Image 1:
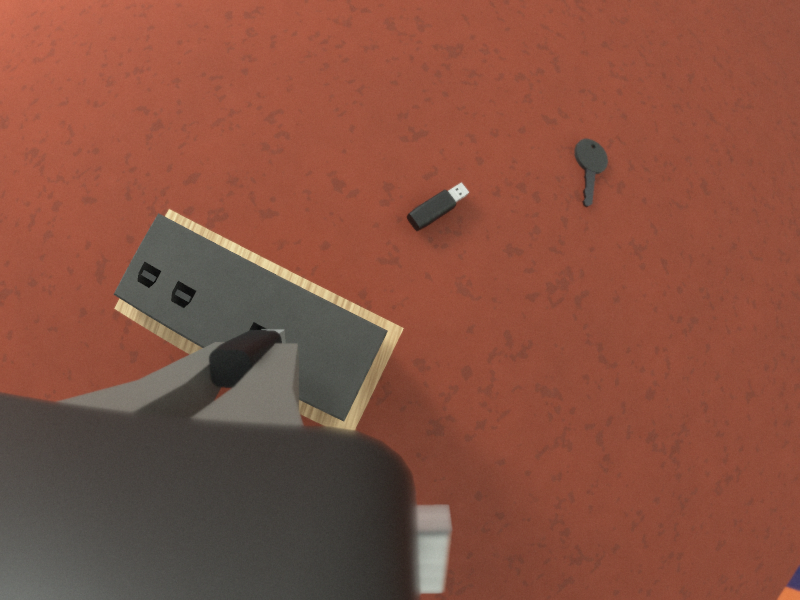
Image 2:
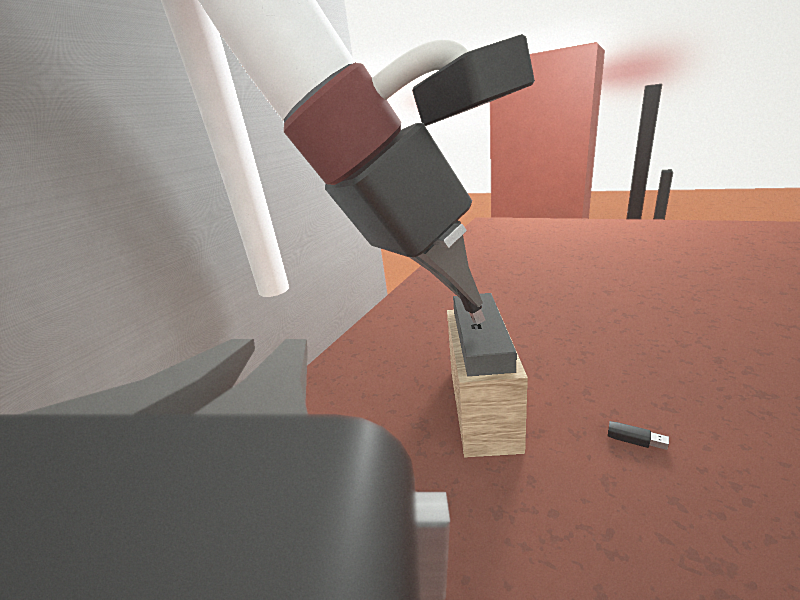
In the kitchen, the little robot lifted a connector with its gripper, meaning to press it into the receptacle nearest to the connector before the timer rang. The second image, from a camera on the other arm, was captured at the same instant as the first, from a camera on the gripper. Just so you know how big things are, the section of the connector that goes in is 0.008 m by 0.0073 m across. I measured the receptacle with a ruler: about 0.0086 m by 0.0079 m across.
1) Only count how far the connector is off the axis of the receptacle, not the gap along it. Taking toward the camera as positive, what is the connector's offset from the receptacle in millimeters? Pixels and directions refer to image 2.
6.4 mm

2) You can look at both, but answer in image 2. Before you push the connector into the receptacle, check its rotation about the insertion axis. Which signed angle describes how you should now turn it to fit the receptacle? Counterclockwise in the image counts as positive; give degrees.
-27°

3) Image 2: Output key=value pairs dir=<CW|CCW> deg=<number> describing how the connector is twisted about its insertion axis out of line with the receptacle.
dir=CCW deg=27

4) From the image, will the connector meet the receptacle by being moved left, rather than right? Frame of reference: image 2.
Yes

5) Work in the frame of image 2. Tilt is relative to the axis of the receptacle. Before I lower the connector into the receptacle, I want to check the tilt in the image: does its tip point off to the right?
Yes

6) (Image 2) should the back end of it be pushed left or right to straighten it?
right
